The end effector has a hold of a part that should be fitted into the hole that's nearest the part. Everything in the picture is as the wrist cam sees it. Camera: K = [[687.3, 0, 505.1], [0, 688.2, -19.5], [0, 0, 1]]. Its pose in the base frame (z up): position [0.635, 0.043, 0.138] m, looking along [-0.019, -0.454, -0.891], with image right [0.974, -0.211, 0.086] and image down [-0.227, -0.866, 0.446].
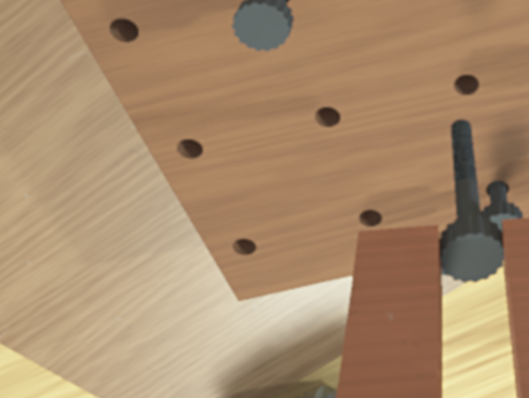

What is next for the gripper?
Swing the part's tail end 2° away from the viewer, pivoting on its tip. Shift the part 2 mm to the right. Then guide it straight in.

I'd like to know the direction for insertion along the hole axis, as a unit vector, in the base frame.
[0.00, 0.00, -1.00]

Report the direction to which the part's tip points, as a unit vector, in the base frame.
[-0.03, -0.03, -1.00]

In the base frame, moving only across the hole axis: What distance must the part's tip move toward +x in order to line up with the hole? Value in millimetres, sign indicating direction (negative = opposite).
1

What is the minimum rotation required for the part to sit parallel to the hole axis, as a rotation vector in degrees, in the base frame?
[2, -2, 0]
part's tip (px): (460, 127)
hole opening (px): (466, 84)
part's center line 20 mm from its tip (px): (467, 202)
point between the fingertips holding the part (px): (471, 243)
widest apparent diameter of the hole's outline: 26 px
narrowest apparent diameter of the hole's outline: 21 px
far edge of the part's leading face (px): (461, 136)
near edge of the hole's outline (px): (466, 74)
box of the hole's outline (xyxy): [453, 74, 479, 95]
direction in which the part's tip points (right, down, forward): [-0.11, -0.41, 0.91]
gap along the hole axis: 14 mm
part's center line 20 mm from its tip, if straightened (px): (464, 206)
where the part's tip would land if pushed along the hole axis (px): (459, 83)
